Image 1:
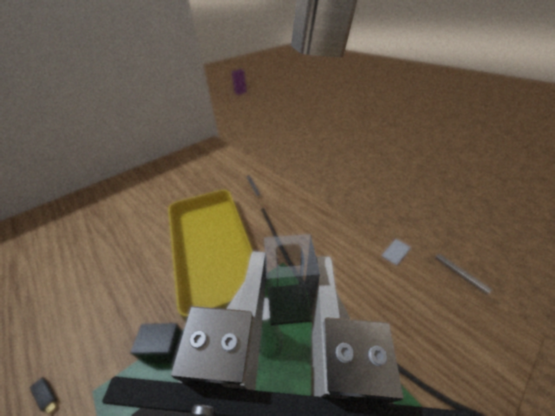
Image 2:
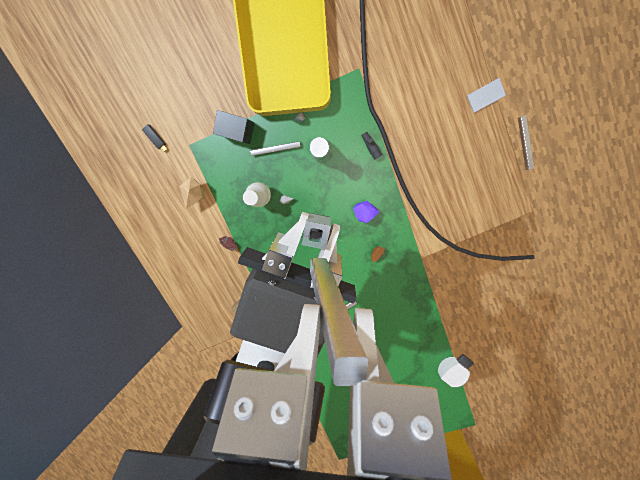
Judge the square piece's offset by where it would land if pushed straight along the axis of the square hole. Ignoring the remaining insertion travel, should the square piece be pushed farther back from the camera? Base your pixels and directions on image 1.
No.
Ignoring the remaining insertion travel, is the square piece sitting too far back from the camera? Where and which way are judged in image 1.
Yes.
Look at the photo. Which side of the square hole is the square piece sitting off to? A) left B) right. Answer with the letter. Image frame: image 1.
B
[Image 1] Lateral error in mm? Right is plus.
3.4 mm
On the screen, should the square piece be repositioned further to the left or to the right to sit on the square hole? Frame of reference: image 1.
It should be repositioned further to the left.
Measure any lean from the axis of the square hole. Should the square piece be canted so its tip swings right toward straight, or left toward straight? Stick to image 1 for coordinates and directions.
Right
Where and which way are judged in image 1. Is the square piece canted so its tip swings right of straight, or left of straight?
Left
